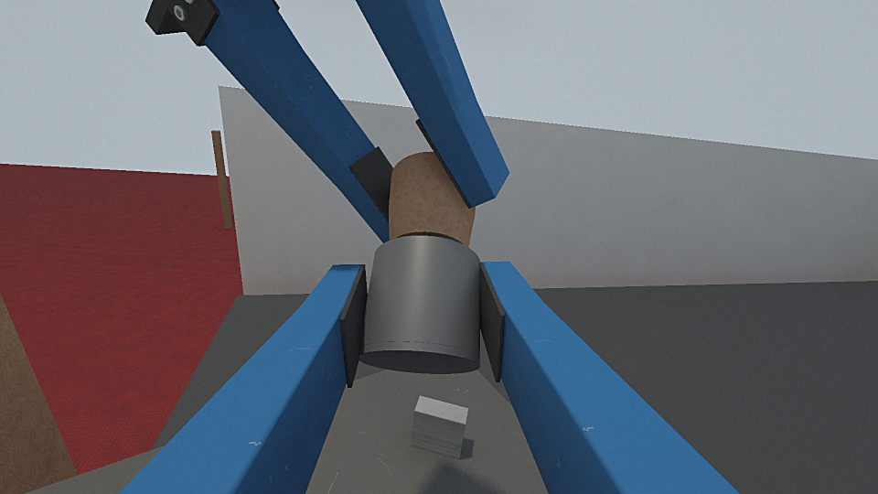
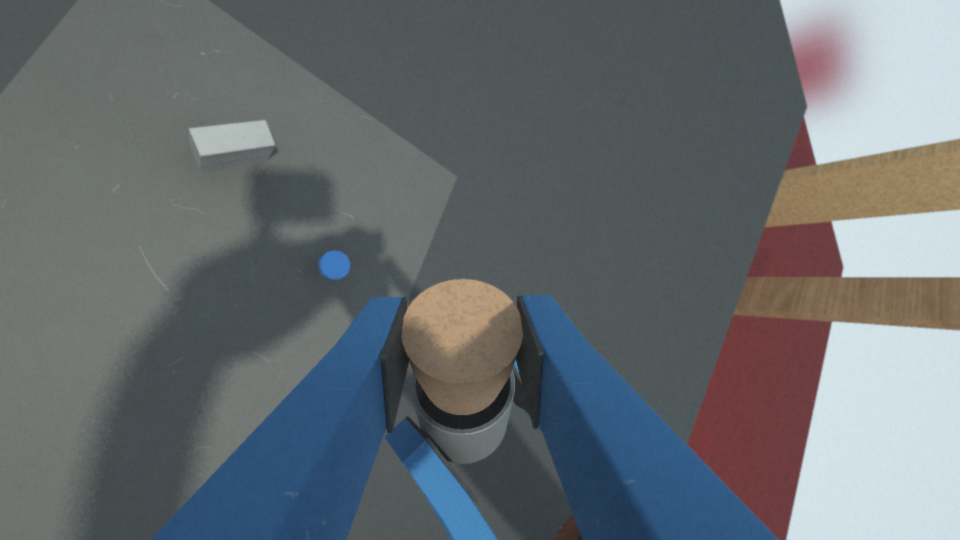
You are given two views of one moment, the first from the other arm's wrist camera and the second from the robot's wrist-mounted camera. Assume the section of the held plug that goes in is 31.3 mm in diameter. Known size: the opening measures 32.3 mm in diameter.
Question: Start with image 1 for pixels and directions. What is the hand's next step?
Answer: It's lined up and straight, so guide it straight in.
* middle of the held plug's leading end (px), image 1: (428, 251)
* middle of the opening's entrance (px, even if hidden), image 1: (427, 261)
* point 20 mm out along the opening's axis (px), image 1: (431, 212)
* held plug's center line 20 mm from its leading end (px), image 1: (432, 203)
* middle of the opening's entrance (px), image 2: (463, 380)
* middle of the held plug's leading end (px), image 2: (463, 375)
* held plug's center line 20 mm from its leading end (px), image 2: (462, 344)
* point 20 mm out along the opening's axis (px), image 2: (462, 351)
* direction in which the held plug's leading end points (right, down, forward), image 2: [-0.03, 0.66, 0.75]
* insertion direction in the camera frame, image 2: [-0.03, 0.66, 0.75]
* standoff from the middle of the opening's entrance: 3.9 mm
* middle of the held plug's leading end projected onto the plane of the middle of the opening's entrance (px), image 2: (463, 380)
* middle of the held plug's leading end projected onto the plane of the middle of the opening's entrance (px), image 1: (427, 261)
